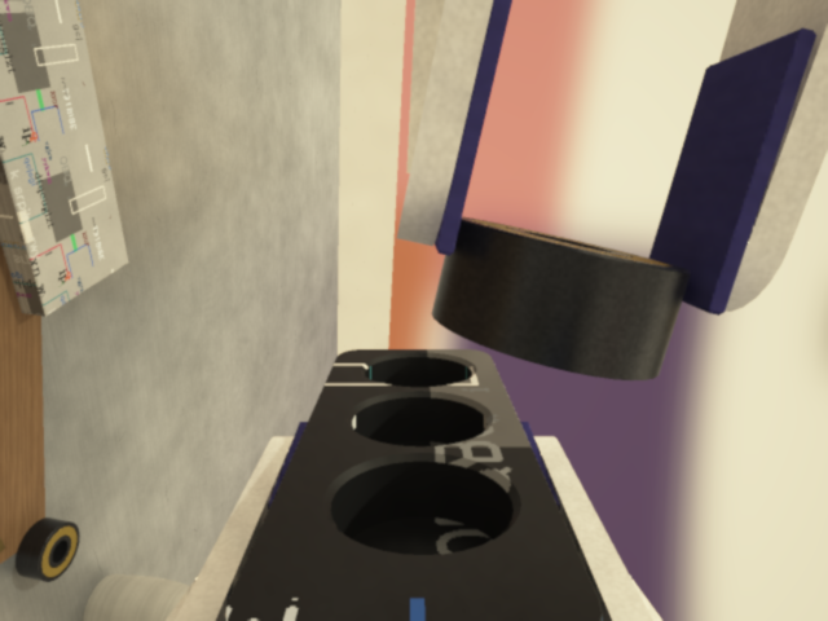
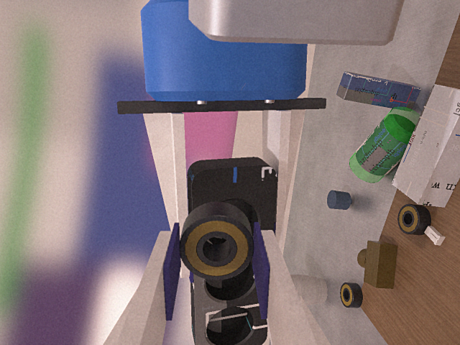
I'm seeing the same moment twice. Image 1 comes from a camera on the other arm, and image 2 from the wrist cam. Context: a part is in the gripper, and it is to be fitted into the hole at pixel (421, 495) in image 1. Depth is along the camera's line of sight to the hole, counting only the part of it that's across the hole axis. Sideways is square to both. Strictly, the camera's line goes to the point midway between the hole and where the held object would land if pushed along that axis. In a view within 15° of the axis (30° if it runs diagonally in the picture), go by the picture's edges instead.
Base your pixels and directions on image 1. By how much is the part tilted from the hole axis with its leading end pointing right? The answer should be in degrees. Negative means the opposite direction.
-12
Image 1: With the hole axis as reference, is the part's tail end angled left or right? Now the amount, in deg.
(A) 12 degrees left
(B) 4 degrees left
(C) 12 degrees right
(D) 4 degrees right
C
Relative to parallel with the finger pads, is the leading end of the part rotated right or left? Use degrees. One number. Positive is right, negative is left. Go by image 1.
0
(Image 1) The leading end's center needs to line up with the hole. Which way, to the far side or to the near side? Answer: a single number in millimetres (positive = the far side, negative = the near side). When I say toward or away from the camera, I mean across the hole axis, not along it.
12.5
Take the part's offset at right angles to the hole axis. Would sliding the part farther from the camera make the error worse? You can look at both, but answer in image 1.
No
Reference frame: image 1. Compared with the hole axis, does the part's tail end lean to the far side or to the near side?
Far side
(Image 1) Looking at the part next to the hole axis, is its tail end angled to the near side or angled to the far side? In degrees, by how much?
2 degrees to the far side
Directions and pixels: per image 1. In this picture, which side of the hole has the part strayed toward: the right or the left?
It has strayed toward the right.
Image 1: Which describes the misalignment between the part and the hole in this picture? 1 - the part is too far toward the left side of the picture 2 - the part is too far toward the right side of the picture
2
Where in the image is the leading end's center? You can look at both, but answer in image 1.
(541, 337)
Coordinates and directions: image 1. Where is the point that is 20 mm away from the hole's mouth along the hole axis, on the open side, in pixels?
(422, 380)
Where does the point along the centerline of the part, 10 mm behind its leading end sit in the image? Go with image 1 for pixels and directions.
(561, 263)
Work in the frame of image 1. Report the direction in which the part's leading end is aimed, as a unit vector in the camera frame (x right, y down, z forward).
[-0.22, 0.96, 0.20]
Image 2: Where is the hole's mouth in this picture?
(232, 225)
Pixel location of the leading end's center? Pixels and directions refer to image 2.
(216, 233)
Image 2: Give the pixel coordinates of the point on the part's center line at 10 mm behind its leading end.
(216, 245)
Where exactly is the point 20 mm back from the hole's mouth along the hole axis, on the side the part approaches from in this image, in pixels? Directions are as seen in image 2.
(243, 244)
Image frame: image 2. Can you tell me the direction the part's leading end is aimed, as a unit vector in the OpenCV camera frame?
[-0.04, -0.33, 0.94]
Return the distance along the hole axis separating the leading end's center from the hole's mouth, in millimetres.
30.7
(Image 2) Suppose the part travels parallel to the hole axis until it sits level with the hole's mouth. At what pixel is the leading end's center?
(204, 204)
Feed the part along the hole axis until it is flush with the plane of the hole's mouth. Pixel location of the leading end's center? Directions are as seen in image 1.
(532, 546)
